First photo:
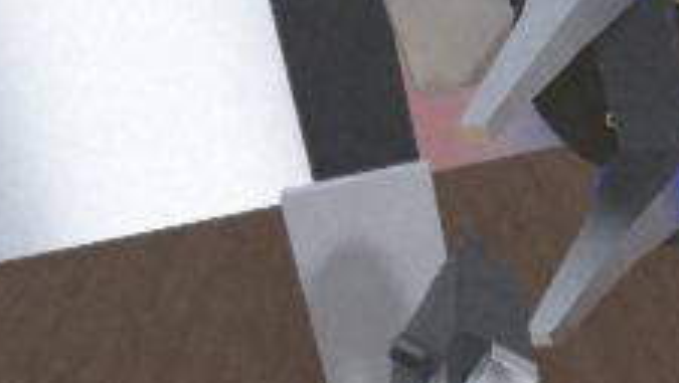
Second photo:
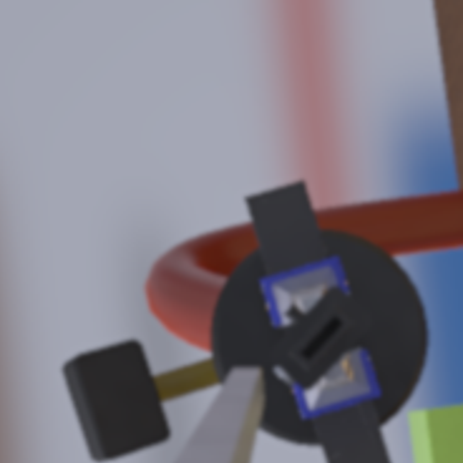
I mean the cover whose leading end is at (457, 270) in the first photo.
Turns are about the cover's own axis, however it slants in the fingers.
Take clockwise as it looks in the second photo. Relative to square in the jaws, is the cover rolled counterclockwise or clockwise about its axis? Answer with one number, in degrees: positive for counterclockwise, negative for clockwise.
+30
